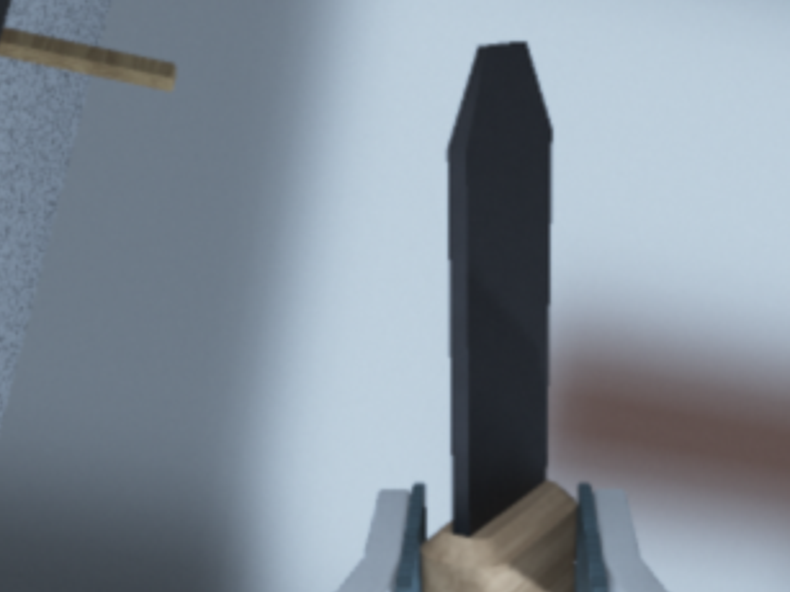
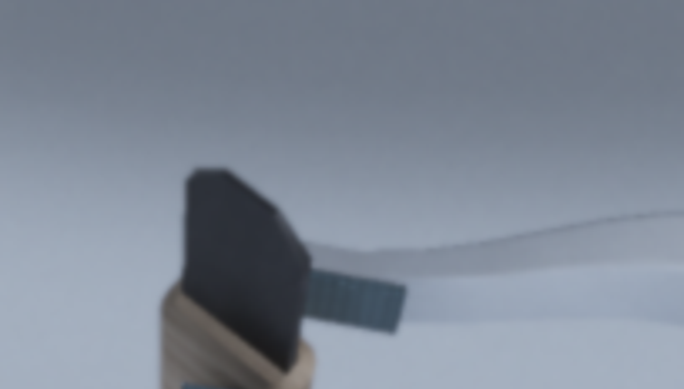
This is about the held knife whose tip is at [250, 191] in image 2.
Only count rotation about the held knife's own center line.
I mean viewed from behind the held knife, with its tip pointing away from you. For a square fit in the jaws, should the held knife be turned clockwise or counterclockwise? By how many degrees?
28 degrees clockwise

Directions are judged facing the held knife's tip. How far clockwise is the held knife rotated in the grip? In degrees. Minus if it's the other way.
28
